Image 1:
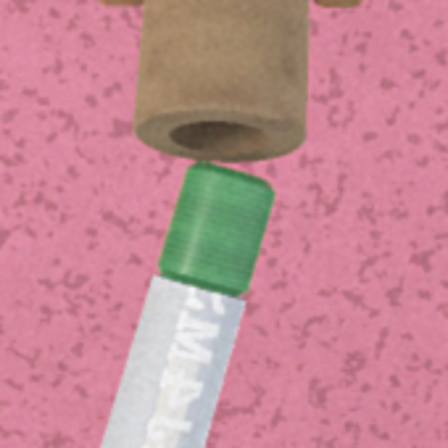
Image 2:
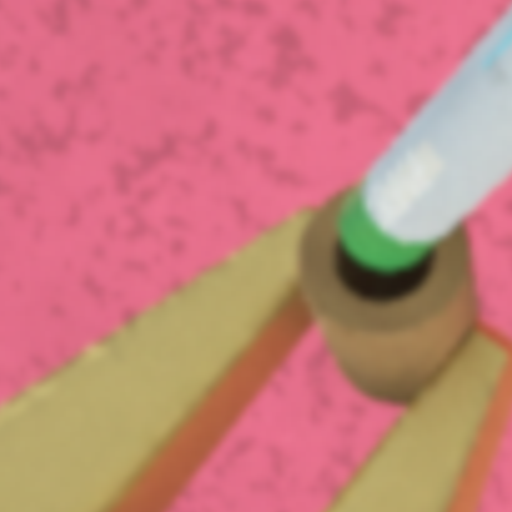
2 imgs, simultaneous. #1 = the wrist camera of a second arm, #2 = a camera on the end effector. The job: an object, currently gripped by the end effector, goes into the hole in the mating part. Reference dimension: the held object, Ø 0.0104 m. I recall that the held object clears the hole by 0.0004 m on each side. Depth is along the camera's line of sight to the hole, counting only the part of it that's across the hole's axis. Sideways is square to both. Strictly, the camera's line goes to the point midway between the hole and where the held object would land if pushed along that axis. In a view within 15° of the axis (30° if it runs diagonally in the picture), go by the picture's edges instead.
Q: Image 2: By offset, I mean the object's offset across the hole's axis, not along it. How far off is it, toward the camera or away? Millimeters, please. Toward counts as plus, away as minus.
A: -2.5 mm
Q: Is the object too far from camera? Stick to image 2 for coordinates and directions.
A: Yes
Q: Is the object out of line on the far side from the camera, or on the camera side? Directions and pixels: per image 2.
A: On the far side from the camera, 2.5 mm.
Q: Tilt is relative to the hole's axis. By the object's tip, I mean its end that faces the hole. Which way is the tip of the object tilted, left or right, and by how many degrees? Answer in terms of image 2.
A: Left, 17 degrees
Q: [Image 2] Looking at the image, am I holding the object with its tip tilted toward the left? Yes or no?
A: Yes
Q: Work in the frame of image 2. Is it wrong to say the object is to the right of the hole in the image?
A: No
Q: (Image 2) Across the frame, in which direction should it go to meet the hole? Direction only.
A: left
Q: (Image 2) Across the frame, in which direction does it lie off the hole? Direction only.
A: right
